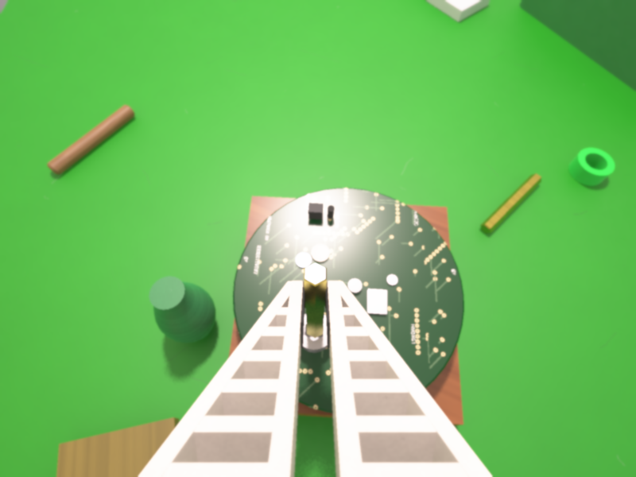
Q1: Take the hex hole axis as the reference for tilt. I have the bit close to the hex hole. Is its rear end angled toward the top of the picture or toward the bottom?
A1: Top
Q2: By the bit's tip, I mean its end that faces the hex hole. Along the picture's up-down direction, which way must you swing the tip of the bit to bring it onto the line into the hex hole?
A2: Upward
